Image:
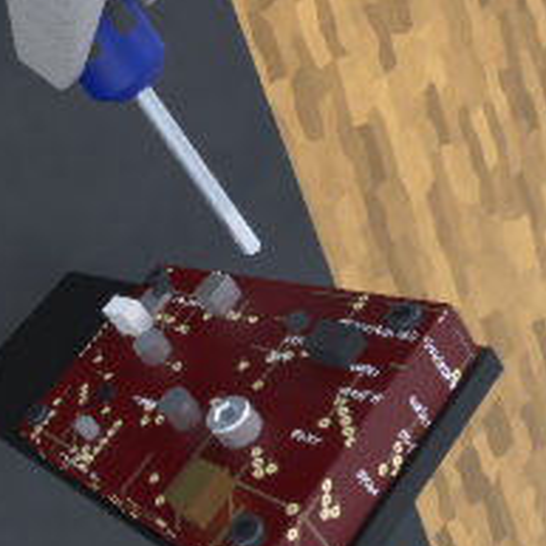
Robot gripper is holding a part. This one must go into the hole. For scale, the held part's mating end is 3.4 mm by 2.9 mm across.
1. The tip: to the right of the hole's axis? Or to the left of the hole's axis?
Right

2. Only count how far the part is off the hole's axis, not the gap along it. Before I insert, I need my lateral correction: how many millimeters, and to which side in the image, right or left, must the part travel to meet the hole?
22.0 mm, left

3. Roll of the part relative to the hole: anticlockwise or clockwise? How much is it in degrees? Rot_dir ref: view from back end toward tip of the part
Hard to tell from this view: probably between 44.0° clockwise and 10.0° anticlockwise. A closer look or another angle would help.

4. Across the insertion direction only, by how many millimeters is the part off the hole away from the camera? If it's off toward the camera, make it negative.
+11.7 mm

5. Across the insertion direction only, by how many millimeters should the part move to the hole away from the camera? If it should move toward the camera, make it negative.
-11.7 mm

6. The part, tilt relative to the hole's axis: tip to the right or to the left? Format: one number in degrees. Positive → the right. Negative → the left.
0.0

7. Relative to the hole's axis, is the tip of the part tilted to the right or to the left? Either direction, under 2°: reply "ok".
ok
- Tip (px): [253, 249]
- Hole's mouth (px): [226, 412]
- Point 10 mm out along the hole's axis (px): [198, 377]
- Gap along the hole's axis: 1.84 cm
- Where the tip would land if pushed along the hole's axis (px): [300, 316]
